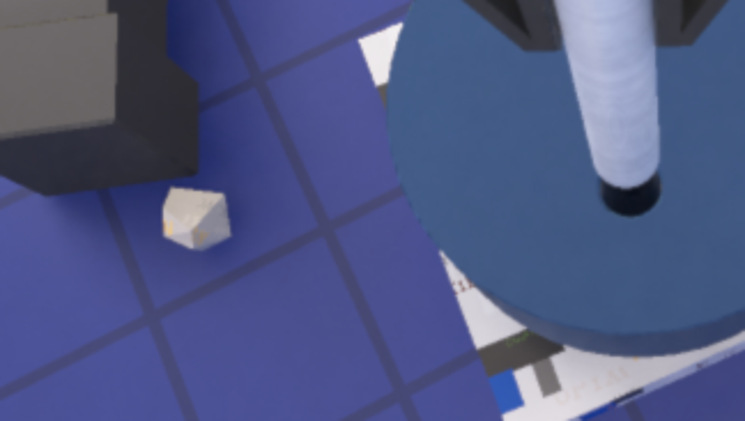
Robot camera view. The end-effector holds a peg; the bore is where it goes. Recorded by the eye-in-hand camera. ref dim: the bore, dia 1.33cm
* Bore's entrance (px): (630, 186)
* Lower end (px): (626, 155)
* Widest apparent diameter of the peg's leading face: 66 px
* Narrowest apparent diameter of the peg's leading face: 62 px
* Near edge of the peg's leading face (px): (630, 186)
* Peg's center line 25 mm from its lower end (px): (619, 107)
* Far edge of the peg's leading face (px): (621, 125)
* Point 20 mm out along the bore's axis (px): (626, 155)
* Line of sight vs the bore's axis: 17°
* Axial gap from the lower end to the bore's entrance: 20.1 mm
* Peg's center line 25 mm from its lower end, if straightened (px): (619, 107)
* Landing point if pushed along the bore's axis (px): (630, 186)
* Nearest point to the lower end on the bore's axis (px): (626, 155)
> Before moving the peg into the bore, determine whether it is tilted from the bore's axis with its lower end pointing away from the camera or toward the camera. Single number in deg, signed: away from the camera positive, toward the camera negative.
0
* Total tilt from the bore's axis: 0°
